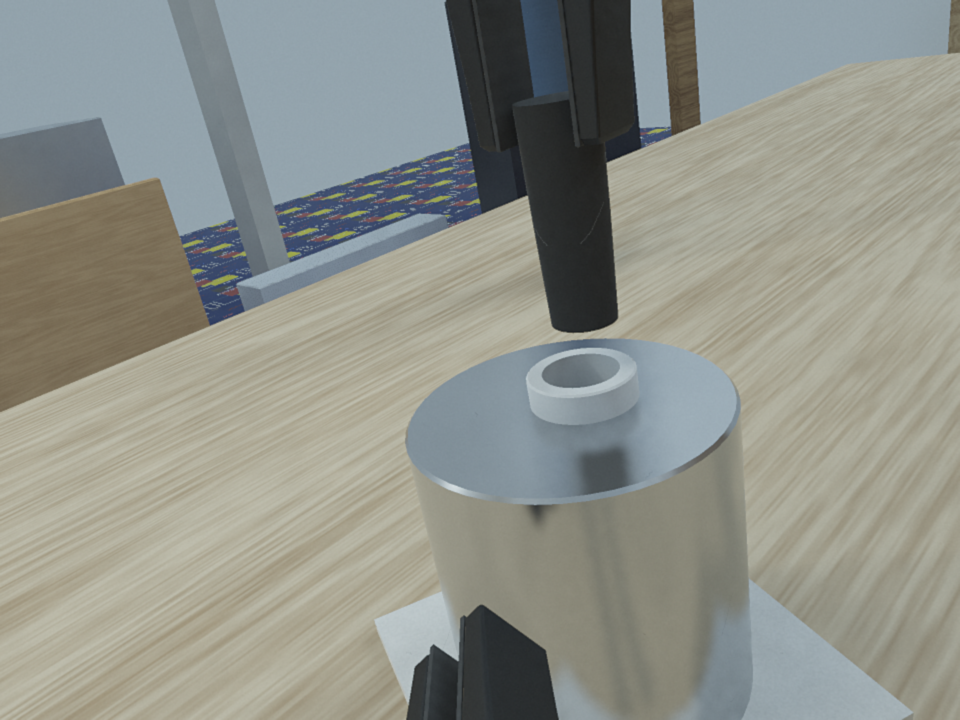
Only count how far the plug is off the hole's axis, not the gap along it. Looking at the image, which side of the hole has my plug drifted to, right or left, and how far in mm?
Right, 2.2 mm
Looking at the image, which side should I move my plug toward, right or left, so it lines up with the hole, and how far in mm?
Left, 2.2 mm
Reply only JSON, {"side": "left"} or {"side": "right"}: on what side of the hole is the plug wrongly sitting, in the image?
{"side": "right"}
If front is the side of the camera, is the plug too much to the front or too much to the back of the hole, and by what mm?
Too much to the back, 3.0 mm.
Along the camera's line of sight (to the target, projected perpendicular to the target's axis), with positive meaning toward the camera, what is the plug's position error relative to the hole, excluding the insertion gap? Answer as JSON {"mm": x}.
{"mm": -3.0}
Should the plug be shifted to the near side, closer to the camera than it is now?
Yes
